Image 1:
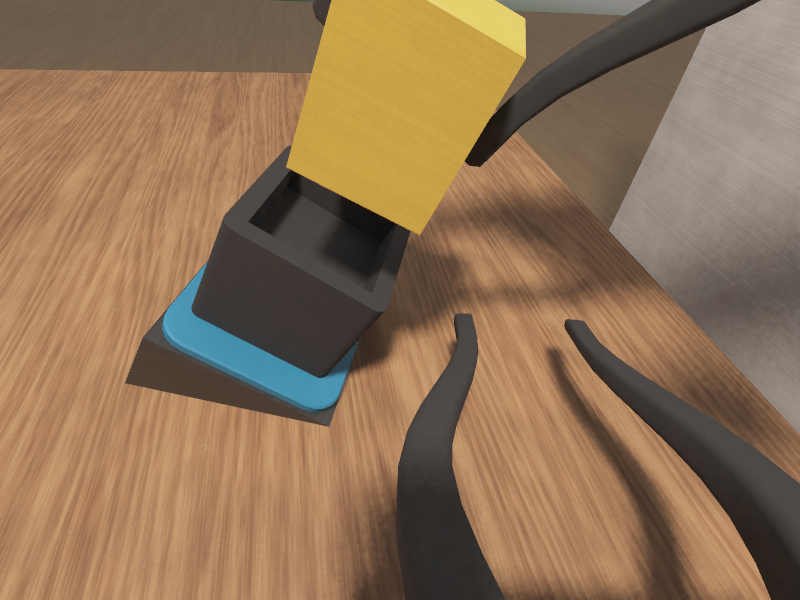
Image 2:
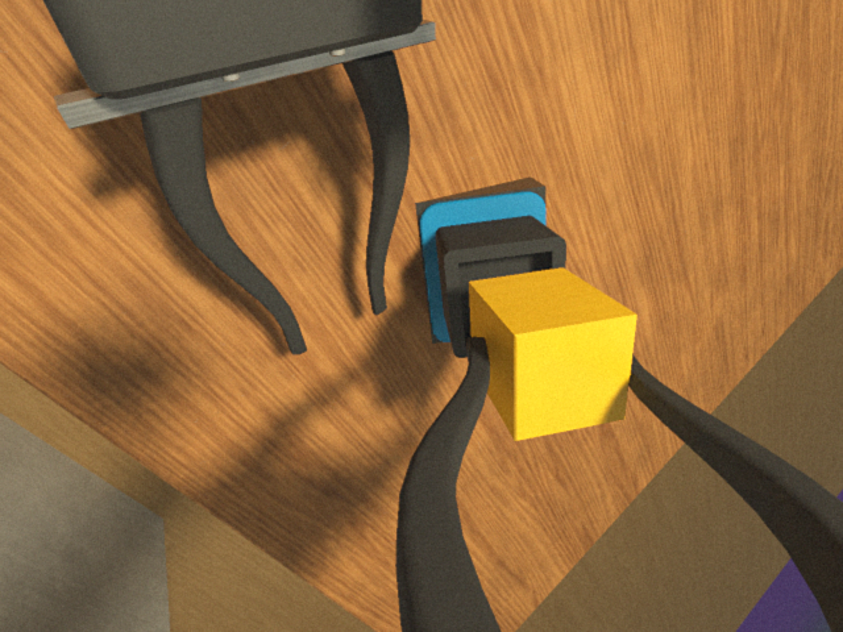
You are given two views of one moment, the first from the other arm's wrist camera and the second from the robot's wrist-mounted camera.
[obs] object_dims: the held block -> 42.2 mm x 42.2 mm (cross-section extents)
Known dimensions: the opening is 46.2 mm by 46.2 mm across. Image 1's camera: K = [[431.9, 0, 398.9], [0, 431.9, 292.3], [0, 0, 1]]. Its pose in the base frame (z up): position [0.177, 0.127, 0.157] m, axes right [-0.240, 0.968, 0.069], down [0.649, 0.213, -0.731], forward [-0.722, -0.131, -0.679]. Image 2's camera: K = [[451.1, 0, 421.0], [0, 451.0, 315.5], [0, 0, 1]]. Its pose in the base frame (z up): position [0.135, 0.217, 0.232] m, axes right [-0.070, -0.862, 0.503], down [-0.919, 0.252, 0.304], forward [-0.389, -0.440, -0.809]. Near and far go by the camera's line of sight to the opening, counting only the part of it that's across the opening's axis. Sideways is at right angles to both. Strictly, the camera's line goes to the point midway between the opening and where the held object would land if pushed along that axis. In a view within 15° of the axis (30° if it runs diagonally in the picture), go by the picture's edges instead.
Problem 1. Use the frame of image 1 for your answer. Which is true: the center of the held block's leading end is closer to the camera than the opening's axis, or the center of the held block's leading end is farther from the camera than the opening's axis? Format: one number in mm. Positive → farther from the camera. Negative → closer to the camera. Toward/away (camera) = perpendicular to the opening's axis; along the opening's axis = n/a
-3

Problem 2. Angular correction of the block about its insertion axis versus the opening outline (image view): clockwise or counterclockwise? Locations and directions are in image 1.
counterclockwise

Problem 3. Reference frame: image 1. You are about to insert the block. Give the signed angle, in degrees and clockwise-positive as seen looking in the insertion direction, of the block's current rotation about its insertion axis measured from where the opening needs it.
+2°

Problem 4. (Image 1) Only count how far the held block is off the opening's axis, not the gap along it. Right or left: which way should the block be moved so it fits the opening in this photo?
left

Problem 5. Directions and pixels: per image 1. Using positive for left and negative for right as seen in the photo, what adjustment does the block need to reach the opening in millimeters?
+2 mm

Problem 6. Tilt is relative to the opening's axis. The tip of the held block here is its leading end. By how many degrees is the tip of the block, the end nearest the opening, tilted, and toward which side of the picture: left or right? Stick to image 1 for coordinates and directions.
7° to the right

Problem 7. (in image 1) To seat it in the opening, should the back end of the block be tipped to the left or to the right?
right

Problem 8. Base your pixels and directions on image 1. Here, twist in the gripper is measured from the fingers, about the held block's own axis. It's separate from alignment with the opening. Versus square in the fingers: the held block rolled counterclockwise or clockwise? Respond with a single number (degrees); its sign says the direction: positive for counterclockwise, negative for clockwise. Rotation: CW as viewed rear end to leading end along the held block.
8
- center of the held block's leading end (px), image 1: [372, 171]
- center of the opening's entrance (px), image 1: [333, 221]
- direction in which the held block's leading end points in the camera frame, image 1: [-0.40, 0.63, 0.67]
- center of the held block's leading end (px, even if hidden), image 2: [516, 318]
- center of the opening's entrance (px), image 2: [507, 300]
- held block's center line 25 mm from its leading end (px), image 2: [539, 343]
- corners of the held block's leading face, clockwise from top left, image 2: [469, 282], [561, 268], [557, 351], [473, 366]
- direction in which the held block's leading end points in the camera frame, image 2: [-0.18, -0.39, 0.90]
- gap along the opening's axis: 28 mm
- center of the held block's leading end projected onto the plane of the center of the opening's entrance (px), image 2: [502, 295]
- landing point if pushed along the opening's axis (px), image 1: [336, 229]
